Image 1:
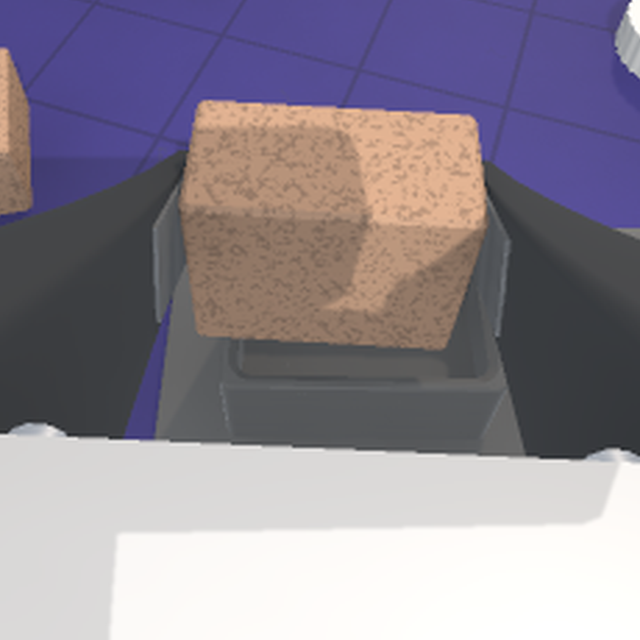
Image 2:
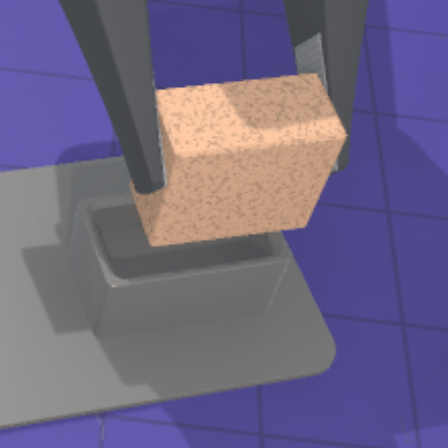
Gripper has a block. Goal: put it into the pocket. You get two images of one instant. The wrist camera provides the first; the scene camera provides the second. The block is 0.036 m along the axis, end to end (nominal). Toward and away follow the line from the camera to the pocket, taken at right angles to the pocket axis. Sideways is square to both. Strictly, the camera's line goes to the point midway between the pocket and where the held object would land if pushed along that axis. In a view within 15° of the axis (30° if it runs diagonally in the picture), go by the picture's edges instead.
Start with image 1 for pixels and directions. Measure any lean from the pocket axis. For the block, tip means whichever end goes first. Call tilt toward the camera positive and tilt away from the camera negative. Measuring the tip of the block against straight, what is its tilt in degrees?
+2°
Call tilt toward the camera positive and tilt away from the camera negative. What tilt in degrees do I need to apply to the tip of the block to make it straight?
-2°
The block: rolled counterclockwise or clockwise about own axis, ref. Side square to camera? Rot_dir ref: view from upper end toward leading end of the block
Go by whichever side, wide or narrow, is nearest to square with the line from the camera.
counterclockwise
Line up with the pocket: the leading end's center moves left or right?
right
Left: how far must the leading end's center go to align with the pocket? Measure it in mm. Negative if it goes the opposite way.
-7.4
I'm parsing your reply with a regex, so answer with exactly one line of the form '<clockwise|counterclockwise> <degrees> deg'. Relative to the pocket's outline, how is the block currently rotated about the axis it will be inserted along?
clockwise 2 deg
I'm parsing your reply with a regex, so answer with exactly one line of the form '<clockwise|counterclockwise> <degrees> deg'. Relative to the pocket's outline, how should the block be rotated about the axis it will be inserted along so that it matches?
counterclockwise 2 deg
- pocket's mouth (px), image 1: [362, 311]
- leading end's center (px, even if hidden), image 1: [323, 290]
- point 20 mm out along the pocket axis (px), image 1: [369, 253]
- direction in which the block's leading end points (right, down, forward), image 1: [-0.03, 0.65, 0.76]
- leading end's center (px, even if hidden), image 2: [216, 206]
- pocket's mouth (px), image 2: [183, 228]
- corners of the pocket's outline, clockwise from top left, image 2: [90, 205], [246, 184], [279, 251], [117, 276]
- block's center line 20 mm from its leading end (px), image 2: [234, 156]
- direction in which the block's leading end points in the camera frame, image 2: [-0.05, 0.56, 0.83]
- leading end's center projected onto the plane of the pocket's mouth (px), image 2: [210, 224]
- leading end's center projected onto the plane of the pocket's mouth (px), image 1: [322, 311]
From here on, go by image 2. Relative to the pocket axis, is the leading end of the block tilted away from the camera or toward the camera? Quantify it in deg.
2 deg away
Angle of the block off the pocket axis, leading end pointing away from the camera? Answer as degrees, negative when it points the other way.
2
